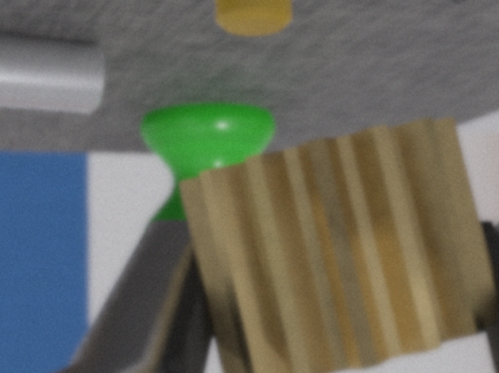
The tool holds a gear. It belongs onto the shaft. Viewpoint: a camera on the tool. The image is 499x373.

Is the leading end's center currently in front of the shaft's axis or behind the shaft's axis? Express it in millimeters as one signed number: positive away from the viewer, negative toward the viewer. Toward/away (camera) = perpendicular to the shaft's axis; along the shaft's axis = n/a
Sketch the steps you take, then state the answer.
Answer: Leading end at (318, 153), shaft at (254, 27)
Gap along the axis ≈ 8.9 mm
Pushed straight on, it lands at (314, 73)
Its miss has a component of 47.9 px away from the viewer
Scale that way ≈ 2.59 px/mm
Offset = 47.9 / 2.59 = 18.5 mm
Final answer: 18.5
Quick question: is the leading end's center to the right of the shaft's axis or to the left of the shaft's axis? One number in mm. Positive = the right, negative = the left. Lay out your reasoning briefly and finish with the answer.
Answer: Leading end at (318, 153), shaft at (254, 27)
Gap along the axis ≈ 8.9 mm
Pushed straight on, it lands at (314, 73)
Its miss has a component of 57.7 px to the right
Scale that way ≈ 9.9 px/mm
Offset = 57.7 / 9.9 = 5.8 mm
Final answer: 5.8
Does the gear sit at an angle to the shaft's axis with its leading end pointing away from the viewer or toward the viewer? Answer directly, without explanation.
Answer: Toward
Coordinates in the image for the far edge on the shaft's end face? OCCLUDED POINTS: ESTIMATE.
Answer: (255, 35)
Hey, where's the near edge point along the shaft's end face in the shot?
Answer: (253, 18)
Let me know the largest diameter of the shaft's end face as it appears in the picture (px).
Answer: 60 px
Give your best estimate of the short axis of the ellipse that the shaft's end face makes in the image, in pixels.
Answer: 17 px
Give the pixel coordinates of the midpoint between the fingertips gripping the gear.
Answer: (349, 258)
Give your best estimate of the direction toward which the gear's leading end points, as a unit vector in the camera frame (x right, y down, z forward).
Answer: [-0.24, -0.97, 0.10]
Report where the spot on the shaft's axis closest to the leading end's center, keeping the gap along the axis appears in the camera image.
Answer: (257, 121)
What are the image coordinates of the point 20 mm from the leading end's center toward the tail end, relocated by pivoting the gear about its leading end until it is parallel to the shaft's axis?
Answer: (326, 340)
